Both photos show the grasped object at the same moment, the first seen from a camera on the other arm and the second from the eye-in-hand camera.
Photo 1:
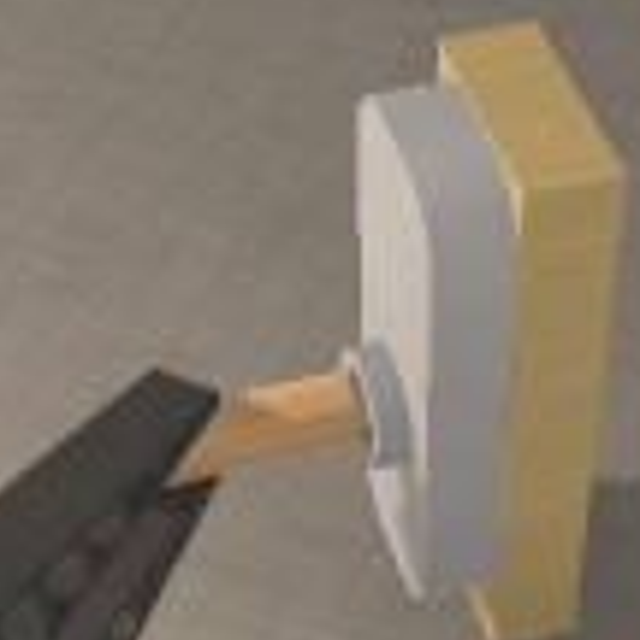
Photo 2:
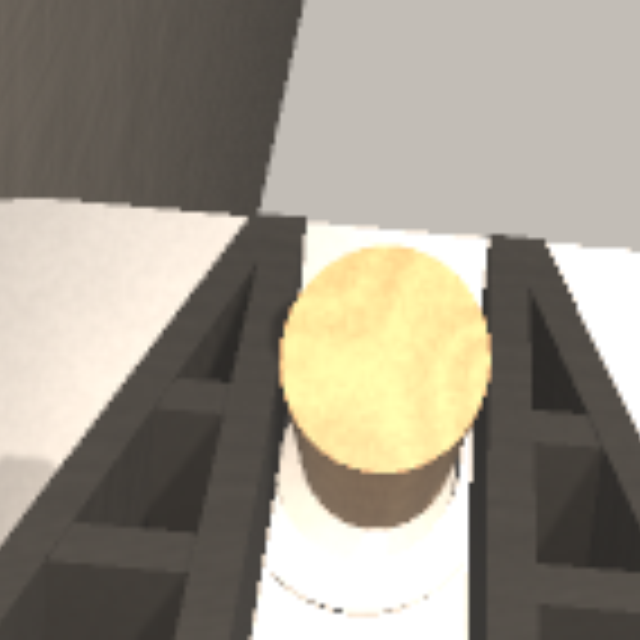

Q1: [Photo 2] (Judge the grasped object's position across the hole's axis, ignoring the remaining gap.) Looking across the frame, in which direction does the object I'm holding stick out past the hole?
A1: To the right.

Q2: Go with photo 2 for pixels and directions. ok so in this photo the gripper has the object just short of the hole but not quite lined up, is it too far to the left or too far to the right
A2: too far to the right

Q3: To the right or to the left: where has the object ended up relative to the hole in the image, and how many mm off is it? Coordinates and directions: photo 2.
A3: To the right, 0.8 mm

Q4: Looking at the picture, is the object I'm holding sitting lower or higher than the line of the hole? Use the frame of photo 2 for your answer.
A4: higher

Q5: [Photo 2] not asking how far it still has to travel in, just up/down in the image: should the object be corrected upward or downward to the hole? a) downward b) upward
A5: a
